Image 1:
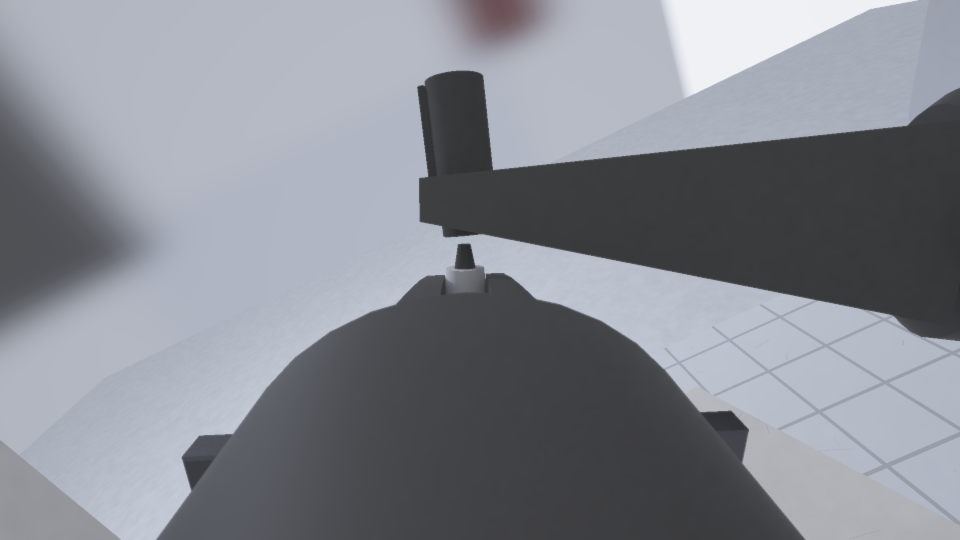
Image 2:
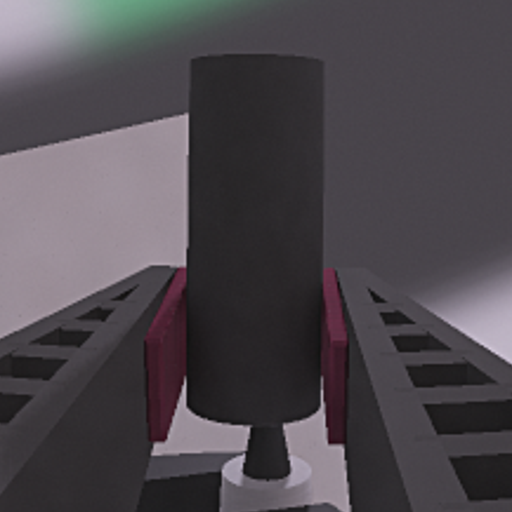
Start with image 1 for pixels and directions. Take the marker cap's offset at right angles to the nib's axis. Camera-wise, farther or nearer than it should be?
Nearer
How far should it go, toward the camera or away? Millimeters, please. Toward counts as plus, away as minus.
-3 mm
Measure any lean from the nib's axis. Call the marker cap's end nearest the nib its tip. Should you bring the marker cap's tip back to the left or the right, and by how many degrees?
The left, 5°
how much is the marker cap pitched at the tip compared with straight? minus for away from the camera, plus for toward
+2°
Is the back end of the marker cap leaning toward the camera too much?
No
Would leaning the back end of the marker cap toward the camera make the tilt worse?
No
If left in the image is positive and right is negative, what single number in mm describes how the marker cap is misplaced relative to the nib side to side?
-3 mm
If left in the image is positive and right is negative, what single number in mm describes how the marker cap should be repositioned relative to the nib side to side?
+3 mm
